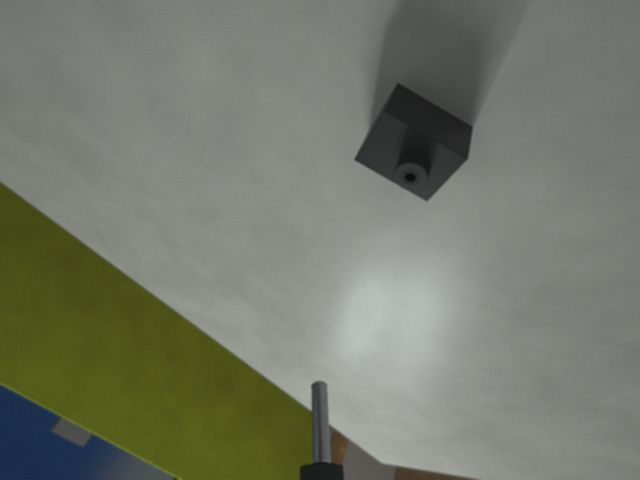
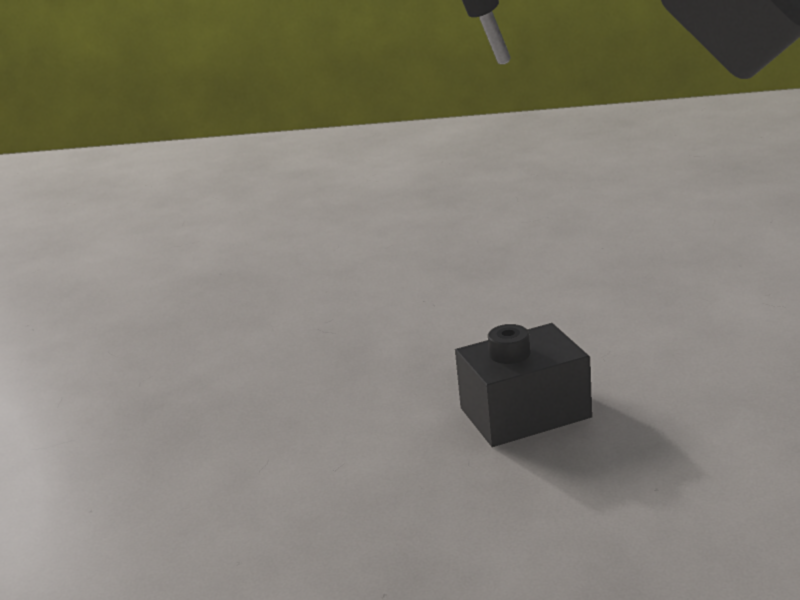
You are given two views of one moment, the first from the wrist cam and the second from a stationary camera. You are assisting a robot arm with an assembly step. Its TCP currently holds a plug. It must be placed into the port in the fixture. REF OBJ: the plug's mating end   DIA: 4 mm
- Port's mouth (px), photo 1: (410, 177)
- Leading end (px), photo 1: (319, 382)
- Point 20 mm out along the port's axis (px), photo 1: (399, 210)
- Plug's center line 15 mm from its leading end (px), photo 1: (321, 451)
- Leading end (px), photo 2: (505, 61)
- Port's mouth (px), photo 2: (508, 333)
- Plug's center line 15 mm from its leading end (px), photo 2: (487, 17)
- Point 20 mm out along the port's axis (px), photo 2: (504, 278)
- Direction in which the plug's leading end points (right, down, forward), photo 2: [0.40, 0.71, 0.59]
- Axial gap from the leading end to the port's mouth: 88 mm
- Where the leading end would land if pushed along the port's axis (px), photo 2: (522, 326)
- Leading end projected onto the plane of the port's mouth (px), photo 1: (394, 172)

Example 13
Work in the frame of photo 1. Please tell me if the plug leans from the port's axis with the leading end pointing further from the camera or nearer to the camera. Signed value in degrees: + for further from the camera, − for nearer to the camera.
0

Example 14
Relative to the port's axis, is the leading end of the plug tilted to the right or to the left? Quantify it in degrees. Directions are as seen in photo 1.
Left, 22°

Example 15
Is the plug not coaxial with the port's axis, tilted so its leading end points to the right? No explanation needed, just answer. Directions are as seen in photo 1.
No
